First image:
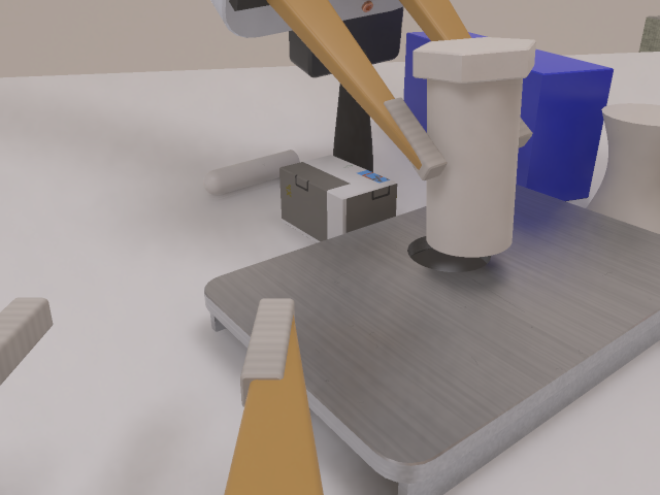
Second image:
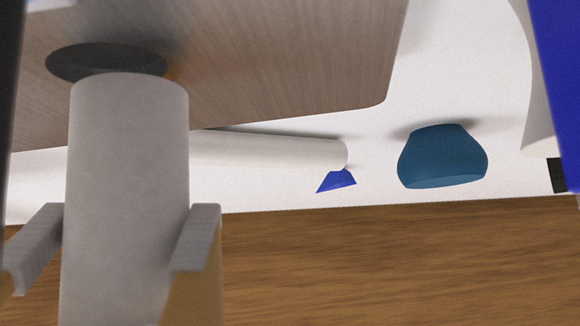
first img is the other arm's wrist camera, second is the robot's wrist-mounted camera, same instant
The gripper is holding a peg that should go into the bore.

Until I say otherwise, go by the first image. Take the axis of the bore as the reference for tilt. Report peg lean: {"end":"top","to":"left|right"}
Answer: {"end":"top","to":"left"}
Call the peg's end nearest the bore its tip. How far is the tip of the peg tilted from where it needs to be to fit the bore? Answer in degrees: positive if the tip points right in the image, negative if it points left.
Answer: +4°
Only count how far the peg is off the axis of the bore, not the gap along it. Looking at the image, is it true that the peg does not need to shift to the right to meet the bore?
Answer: Yes
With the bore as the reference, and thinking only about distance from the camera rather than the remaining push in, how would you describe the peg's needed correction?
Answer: Further from the camera
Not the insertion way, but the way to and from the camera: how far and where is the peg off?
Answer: 0.9 mm too close to the camera
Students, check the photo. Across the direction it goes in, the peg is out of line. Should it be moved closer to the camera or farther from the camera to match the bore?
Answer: Farther
